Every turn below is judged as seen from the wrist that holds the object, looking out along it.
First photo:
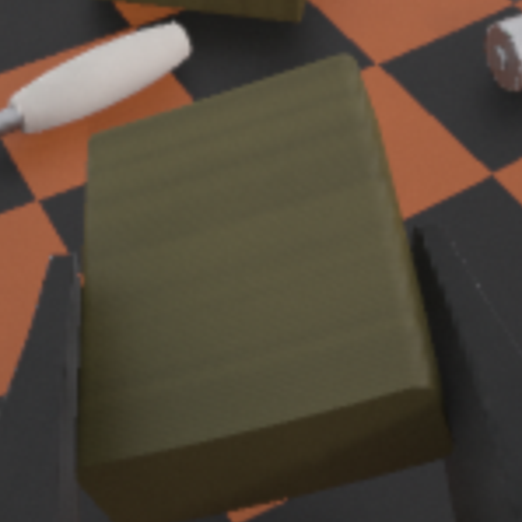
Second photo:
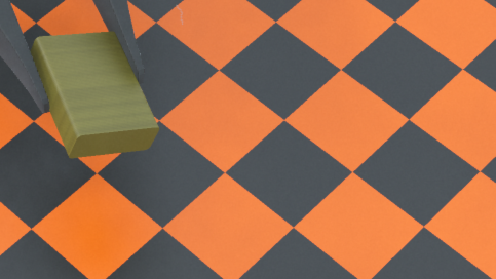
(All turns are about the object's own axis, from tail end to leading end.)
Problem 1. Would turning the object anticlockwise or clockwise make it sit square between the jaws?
Clockwise
